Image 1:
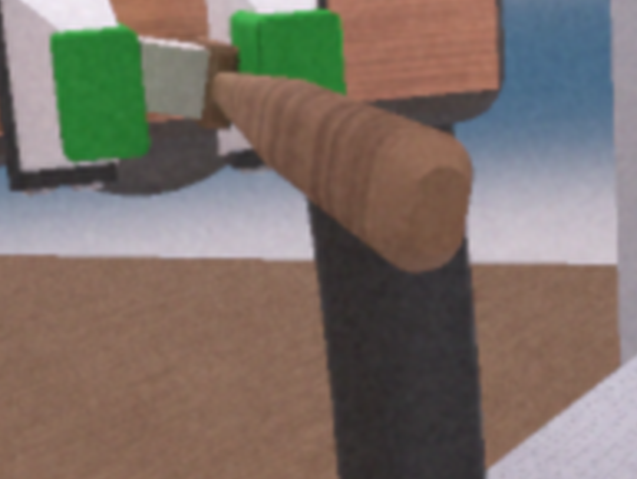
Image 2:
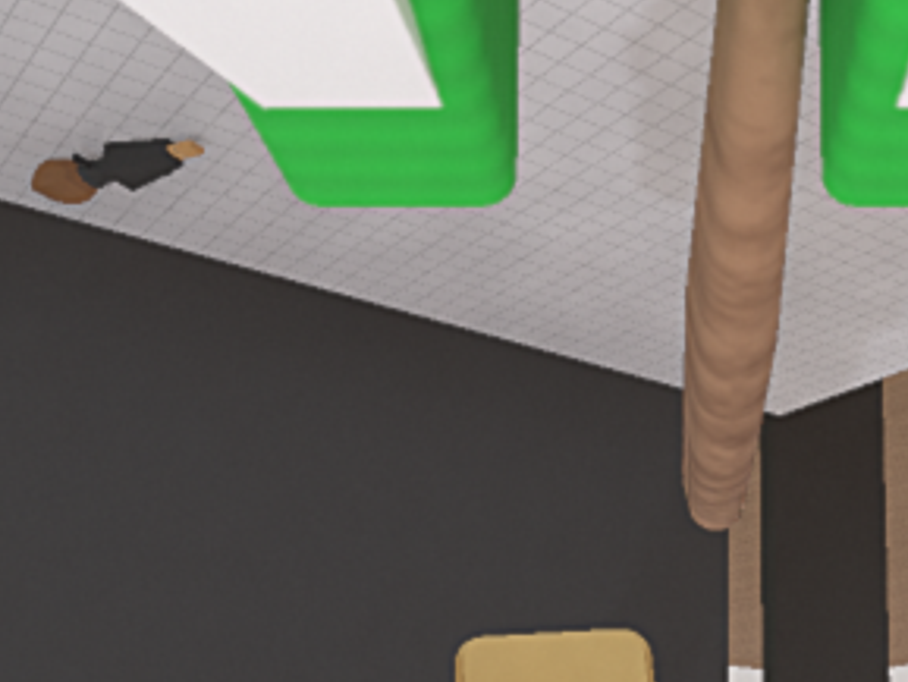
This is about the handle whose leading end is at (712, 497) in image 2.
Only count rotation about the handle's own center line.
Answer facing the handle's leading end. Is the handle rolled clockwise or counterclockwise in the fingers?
clockwise
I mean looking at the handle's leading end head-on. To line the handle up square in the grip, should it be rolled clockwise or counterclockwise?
counterclockwise
